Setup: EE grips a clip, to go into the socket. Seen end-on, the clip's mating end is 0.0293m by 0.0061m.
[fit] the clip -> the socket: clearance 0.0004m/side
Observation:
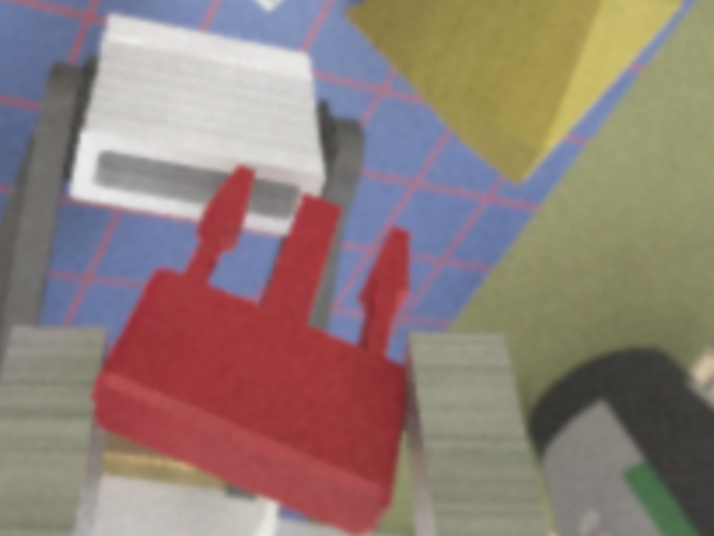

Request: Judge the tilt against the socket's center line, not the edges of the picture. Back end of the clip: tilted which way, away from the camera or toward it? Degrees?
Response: Toward the camera, 2.9°

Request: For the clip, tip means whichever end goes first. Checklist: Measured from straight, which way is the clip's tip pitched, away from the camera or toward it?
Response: The tip is pitched 2.9° away from the camera.

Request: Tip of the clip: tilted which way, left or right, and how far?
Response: 16.2° to the right

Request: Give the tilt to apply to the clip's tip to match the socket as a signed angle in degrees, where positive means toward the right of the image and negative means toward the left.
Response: -16.2°

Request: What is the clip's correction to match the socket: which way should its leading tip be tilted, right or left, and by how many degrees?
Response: Left, 16.2 degrees

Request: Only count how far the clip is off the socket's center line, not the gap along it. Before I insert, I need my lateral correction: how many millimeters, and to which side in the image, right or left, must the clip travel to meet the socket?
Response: 17.1 mm, left

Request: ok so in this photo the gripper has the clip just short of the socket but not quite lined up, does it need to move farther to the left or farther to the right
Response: farther to the left

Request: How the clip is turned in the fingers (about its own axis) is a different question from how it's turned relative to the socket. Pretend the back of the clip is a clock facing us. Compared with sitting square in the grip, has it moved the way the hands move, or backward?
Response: It has moved the way the hands move, 15.6°.

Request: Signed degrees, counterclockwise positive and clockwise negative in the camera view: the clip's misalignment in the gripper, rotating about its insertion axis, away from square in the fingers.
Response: -15.6°

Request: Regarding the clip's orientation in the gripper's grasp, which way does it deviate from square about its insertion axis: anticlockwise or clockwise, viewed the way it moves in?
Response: Clockwise

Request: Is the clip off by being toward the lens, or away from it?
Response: Away from the lens, 2.5 mm.

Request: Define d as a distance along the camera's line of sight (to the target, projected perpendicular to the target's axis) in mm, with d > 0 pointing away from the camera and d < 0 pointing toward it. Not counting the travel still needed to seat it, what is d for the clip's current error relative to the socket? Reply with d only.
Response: 2.5

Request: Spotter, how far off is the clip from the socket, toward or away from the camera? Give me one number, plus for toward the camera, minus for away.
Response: -2.5 mm
